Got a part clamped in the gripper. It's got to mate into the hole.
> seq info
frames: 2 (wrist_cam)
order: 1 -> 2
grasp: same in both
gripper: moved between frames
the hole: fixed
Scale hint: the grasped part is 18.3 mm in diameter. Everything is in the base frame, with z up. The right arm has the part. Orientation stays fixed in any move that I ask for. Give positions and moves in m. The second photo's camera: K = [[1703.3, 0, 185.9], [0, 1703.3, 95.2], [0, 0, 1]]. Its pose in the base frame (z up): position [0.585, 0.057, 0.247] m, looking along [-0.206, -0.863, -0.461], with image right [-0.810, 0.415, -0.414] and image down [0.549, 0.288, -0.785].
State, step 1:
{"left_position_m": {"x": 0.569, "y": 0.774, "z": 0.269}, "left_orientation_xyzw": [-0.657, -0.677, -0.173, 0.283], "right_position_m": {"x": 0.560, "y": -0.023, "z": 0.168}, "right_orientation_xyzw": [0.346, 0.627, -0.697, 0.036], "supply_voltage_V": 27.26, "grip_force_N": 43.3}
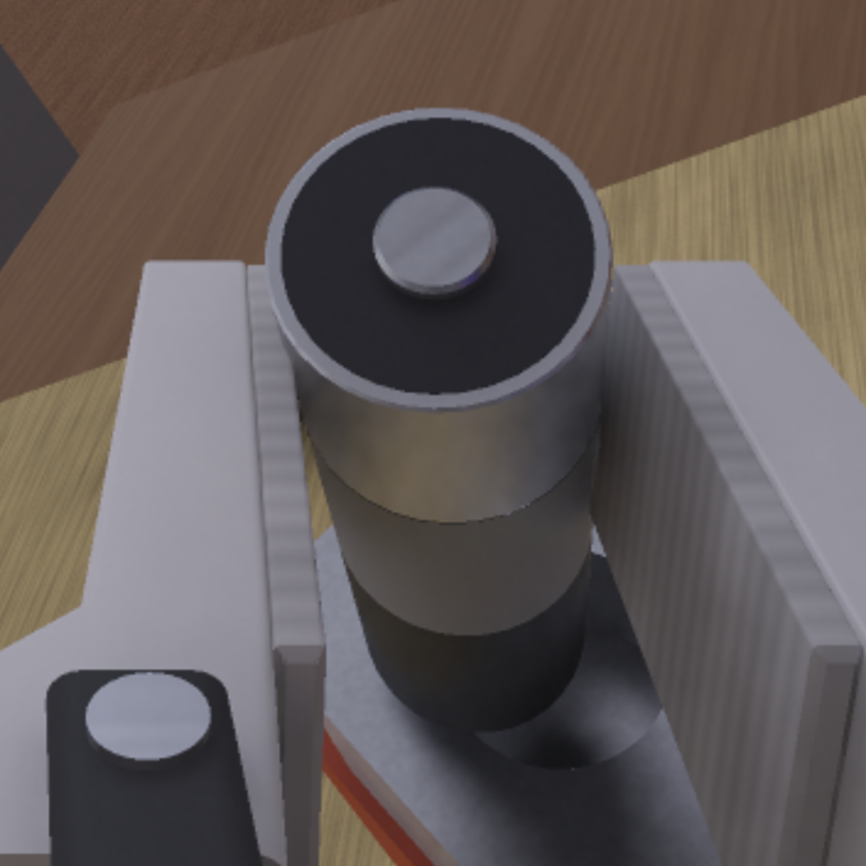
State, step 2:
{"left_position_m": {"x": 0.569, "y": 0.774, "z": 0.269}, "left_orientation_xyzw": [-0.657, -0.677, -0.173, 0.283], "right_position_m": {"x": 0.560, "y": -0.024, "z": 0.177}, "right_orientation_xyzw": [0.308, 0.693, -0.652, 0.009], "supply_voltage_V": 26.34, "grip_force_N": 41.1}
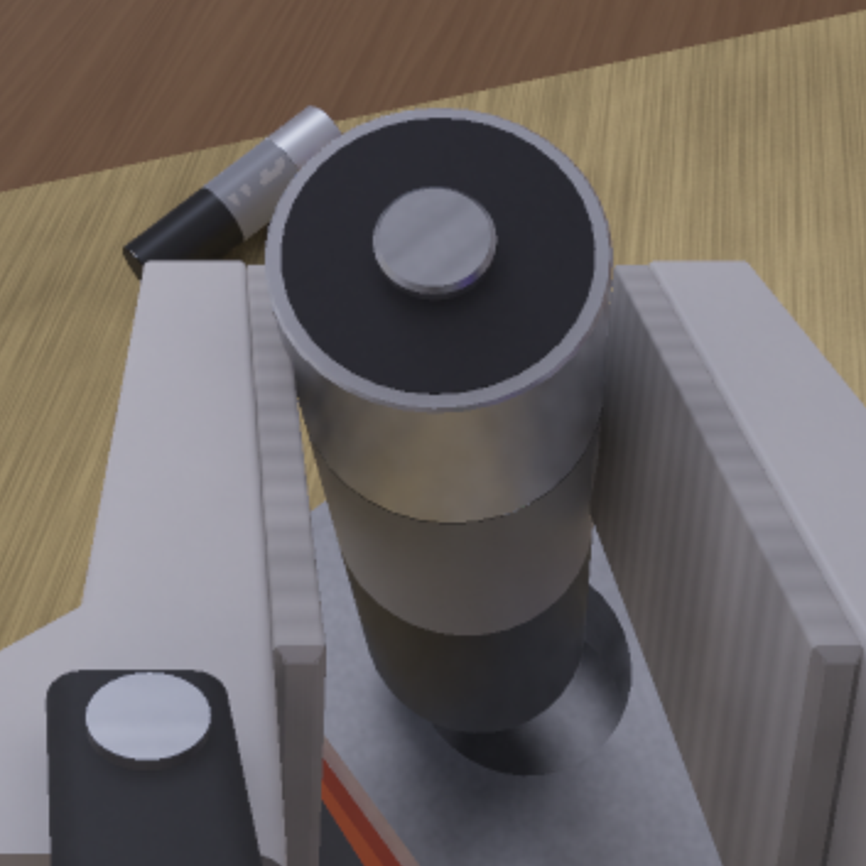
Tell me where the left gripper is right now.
{"x": 0.569, "y": 0.774, "z": 0.269}
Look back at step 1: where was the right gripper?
{"x": 0.560, "y": -0.023, "z": 0.168}
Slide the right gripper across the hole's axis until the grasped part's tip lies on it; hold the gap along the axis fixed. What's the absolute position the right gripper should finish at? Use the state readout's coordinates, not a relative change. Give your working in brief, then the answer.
Now at {"x": 0.560, "y": -0.024, "z": 0.177}
Move by {"x": -0.003, "y": 0.003, "z": -0.001}
x: 0.560 - 0.003 = 0.557
y: -0.024 + 0.003 = -0.021
z: 0.177 - 0.001 = 0.176
Final answer: {"x": 0.557, "y": -0.021, "z": 0.176}
